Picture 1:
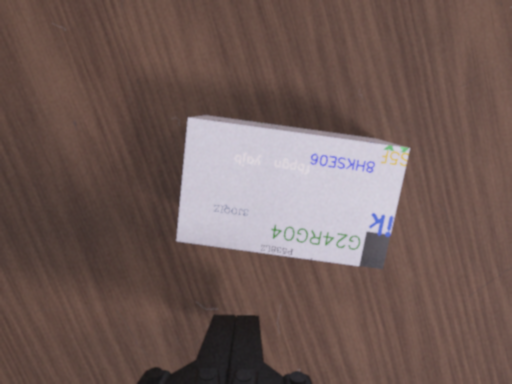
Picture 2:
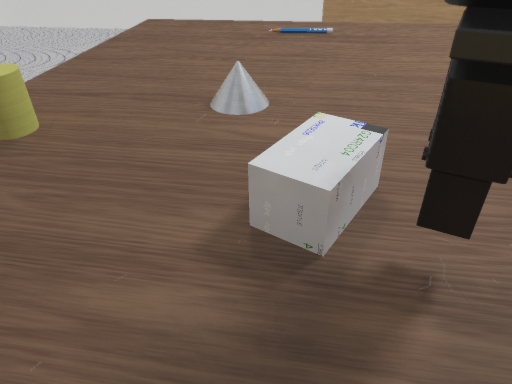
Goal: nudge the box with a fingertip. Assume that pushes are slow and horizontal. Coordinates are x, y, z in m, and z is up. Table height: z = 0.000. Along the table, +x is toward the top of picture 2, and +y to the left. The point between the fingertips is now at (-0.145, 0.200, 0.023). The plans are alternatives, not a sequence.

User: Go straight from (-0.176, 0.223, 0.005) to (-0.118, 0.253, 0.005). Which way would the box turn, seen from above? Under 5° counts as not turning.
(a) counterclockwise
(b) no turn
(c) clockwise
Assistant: c

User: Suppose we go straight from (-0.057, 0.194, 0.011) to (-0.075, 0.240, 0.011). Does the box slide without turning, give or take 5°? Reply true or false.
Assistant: false

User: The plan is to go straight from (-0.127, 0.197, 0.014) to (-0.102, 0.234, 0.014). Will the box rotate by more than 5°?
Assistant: Yes
